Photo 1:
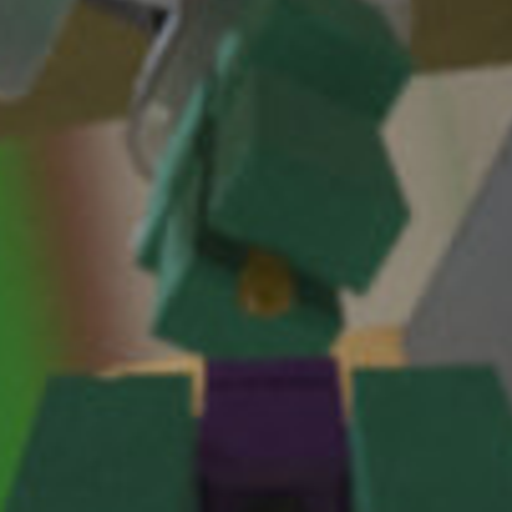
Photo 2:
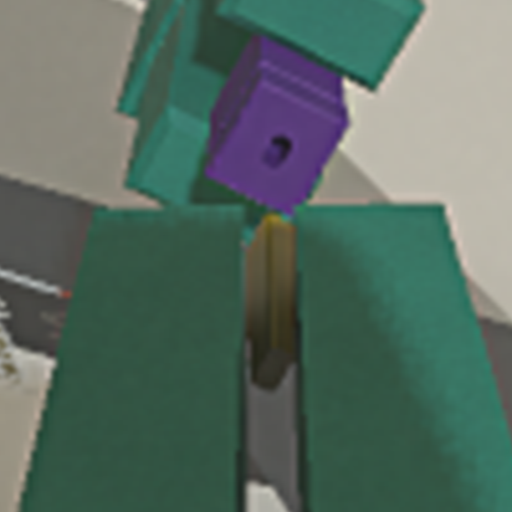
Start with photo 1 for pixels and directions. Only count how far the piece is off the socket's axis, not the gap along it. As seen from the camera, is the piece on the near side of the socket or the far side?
near
